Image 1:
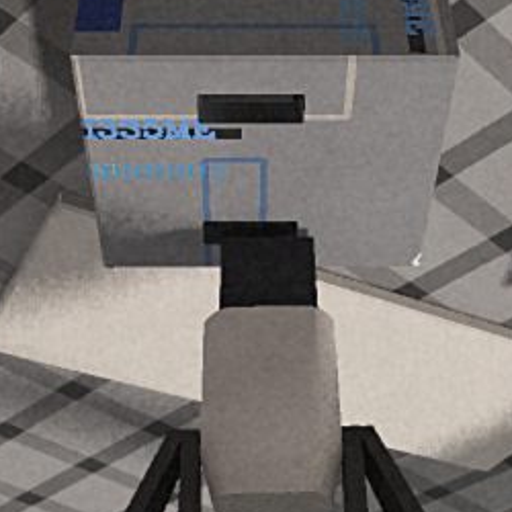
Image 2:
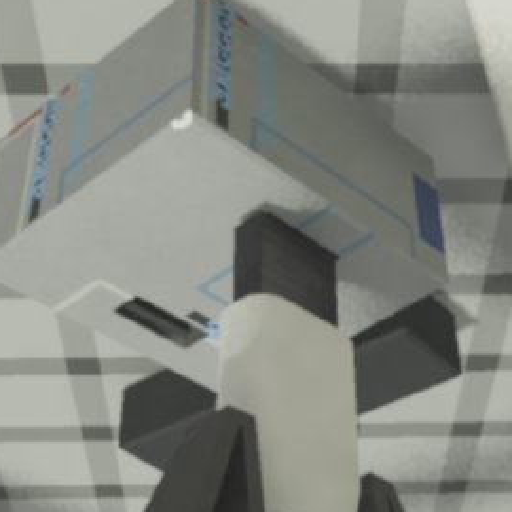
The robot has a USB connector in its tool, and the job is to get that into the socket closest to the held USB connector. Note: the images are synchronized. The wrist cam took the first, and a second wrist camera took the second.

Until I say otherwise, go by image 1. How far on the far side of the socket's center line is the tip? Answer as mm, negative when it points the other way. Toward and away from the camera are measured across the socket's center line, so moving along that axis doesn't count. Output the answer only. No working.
1
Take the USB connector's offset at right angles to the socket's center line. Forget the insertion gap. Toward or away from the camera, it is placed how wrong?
Too far away from the camera
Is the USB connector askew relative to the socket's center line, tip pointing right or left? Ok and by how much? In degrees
0°
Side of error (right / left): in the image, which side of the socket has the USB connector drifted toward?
Right
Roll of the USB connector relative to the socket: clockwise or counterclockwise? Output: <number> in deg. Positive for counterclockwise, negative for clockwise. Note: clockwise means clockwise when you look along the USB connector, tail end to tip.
1
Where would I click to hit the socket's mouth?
(250, 232)
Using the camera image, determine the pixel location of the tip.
(267, 246)
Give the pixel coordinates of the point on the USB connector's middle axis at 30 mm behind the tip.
(271, 460)
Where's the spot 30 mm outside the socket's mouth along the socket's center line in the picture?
(251, 443)
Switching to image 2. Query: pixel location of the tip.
(285, 240)
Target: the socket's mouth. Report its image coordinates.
(290, 244)
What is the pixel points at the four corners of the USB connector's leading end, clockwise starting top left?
(232, 226), (260, 208), (336, 253), (308, 270)
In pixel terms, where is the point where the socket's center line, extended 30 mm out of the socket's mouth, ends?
(296, 483)
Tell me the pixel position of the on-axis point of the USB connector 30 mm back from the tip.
(289, 484)
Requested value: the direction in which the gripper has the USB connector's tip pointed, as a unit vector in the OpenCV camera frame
[-0.03, -0.73, 0.68]
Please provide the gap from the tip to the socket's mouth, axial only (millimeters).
1 mm
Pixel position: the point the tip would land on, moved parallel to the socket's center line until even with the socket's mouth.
(285, 231)
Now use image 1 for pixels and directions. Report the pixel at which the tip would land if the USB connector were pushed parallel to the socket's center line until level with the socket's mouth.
(267, 238)
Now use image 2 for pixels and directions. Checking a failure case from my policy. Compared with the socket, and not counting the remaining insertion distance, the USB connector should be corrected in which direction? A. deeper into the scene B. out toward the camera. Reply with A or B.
A
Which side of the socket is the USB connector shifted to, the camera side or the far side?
The camera side, 2 mm.
